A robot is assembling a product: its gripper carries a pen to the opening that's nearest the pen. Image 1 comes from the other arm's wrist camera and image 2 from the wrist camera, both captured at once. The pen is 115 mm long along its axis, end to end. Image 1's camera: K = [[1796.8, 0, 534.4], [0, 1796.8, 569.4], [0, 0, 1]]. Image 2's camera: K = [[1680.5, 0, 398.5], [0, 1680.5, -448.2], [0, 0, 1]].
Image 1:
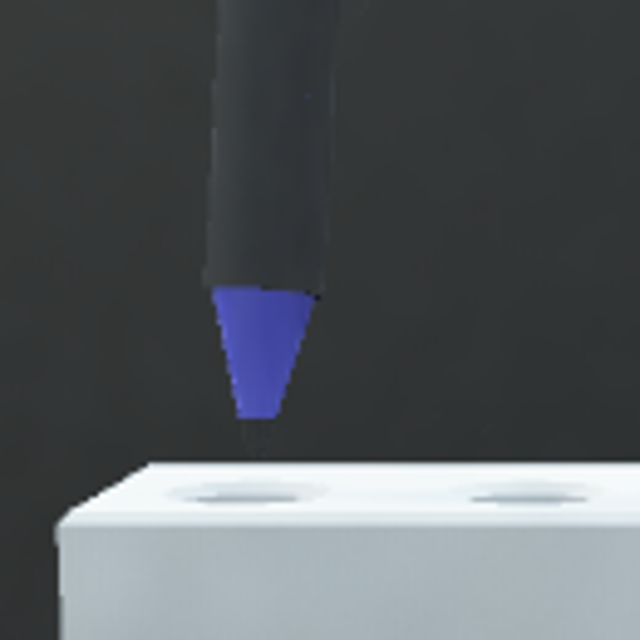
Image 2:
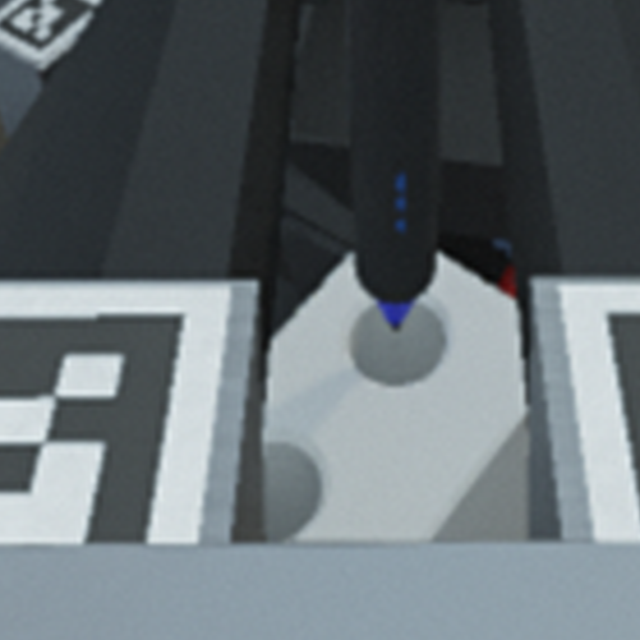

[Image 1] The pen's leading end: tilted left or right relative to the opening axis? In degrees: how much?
Left, 5°
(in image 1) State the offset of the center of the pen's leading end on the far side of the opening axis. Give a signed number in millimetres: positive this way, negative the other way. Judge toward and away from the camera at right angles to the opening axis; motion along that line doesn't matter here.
0.4
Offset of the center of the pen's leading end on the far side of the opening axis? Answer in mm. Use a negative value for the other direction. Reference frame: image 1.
0.4
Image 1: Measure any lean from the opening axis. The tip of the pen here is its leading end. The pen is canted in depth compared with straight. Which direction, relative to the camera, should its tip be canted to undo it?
Away from the camera
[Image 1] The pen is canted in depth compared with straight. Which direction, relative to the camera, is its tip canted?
Toward the camera
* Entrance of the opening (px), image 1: [248, 492]
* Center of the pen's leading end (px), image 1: [255, 459]
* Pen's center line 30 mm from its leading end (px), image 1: [276, 73]
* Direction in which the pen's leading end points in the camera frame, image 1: [-0.06, 1.00, 0.06]
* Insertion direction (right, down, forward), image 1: [0.00, 0.98, 0.18]
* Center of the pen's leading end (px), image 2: [395, 327]
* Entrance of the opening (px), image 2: [396, 335]
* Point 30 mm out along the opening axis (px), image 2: [380, 156]
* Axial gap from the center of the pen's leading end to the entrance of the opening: 2.5 mm
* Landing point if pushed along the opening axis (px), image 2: [396, 341]
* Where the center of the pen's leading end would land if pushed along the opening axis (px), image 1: [255, 491]
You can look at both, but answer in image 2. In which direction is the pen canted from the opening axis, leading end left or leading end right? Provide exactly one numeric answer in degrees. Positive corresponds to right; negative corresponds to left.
-3
